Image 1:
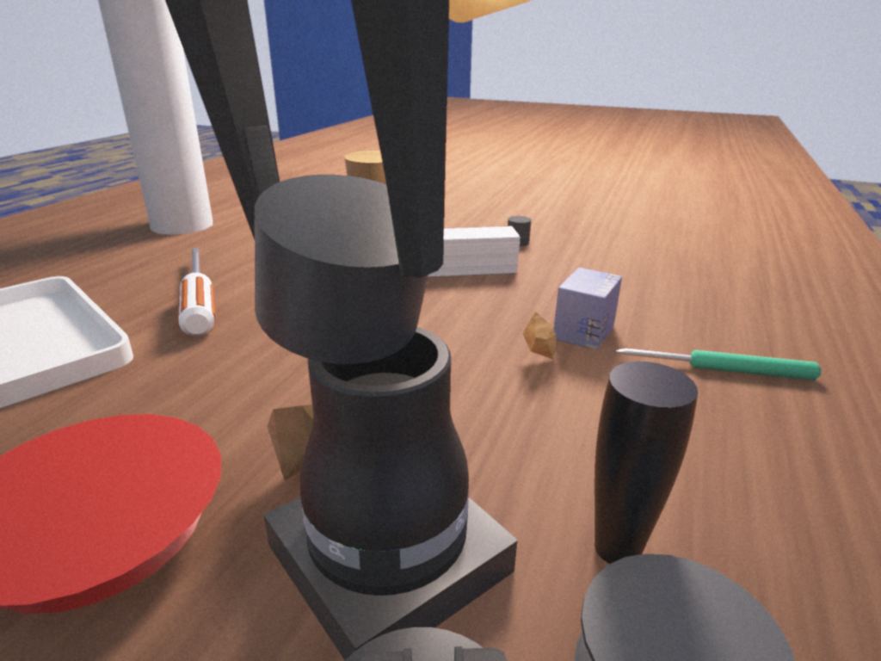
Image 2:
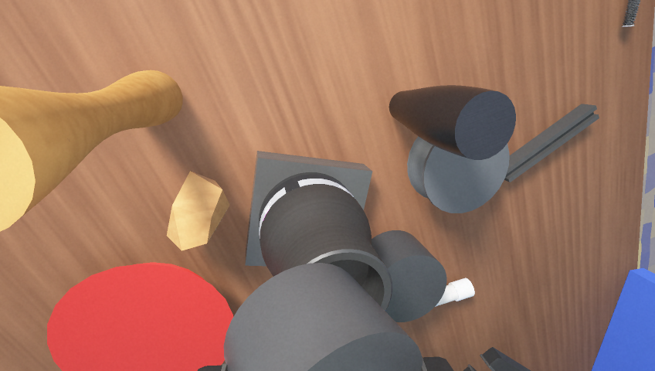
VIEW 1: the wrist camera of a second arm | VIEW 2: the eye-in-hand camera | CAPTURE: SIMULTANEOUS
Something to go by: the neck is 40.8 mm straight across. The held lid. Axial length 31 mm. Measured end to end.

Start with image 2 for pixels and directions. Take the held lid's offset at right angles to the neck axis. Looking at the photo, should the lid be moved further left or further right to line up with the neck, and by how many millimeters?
Further right, 16.2 mm
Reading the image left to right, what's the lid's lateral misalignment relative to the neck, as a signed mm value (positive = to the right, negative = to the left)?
-16.2 mm
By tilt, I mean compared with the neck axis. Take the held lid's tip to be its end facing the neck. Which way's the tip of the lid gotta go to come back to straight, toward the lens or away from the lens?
Away
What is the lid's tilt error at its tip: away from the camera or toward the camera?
The tip is off by 5° toward the camera.
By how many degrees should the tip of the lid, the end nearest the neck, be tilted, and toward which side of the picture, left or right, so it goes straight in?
15° to the right
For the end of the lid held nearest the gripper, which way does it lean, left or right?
right
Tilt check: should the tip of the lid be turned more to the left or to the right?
right
